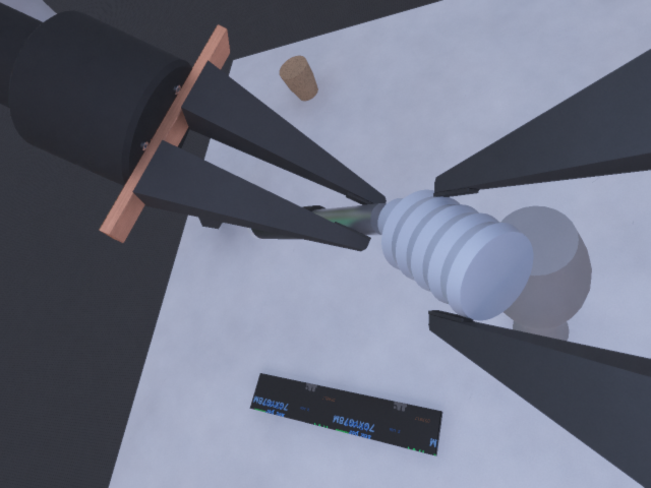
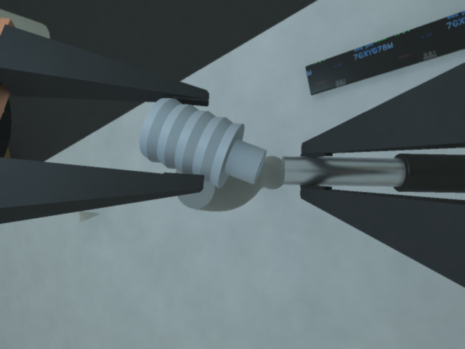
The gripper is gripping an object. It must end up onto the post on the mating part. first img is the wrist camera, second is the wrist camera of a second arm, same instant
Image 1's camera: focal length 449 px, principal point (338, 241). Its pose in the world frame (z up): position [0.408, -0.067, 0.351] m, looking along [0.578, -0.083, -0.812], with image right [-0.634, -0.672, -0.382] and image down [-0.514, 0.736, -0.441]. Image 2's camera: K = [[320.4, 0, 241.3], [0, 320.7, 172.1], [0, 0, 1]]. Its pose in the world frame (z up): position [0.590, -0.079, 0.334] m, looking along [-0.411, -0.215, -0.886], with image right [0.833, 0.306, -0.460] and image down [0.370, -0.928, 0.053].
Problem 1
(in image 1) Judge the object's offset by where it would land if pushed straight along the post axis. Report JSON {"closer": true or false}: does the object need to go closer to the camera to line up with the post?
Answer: {"closer": false}

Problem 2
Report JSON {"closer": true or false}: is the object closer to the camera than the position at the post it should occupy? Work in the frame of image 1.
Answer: {"closer": true}

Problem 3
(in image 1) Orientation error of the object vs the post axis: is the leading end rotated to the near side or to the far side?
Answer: far side

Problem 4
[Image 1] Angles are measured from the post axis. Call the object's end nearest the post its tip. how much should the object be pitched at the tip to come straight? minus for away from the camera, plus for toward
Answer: +4°
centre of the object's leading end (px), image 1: (395, 218)
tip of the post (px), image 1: (383, 219)
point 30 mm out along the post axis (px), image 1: (423, 217)
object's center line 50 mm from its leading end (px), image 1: (467, 259)
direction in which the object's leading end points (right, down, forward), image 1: [-0.47, -0.37, 0.80]
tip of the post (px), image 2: (282, 170)
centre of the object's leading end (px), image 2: (260, 167)
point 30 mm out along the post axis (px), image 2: (231, 169)
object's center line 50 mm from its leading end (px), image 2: (181, 137)
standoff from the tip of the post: 13 mm
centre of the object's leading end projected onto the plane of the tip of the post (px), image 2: (283, 167)
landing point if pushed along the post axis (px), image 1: (379, 219)

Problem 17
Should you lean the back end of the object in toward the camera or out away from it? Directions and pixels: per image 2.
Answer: toward

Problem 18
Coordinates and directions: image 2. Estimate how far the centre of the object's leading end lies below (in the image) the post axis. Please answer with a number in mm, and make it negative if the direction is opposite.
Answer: -1
